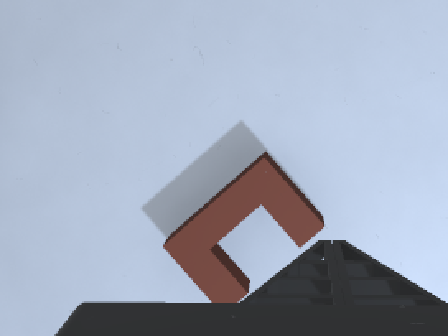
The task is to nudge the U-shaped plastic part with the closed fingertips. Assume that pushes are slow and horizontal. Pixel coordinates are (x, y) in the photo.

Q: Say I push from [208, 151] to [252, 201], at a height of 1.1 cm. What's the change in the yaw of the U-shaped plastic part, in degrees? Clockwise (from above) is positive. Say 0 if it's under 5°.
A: 20
